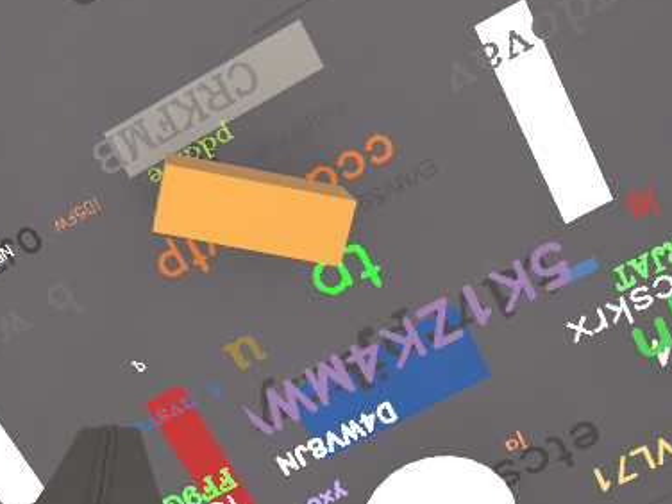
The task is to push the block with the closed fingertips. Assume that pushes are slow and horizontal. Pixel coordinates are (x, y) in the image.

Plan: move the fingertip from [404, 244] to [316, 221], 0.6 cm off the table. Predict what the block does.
It slides along with almost no turn.
